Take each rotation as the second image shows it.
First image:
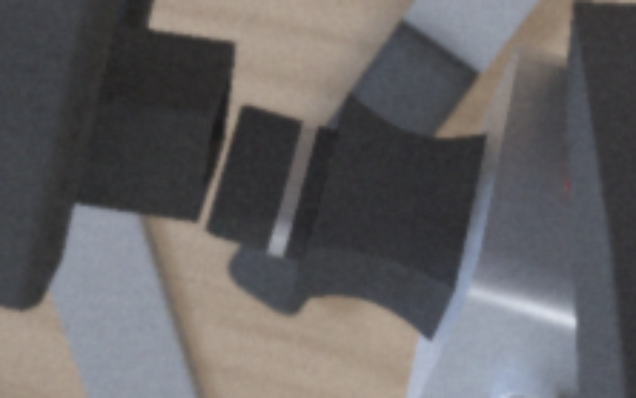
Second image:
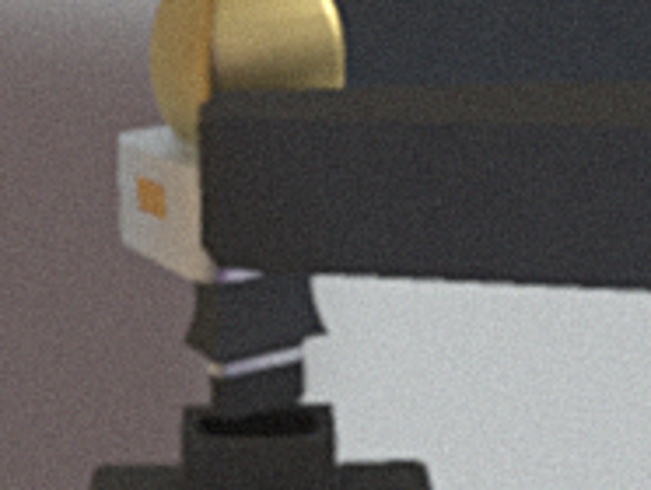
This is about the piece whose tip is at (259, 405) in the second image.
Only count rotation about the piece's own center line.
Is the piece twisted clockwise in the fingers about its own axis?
no
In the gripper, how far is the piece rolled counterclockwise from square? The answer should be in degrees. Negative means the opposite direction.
+30
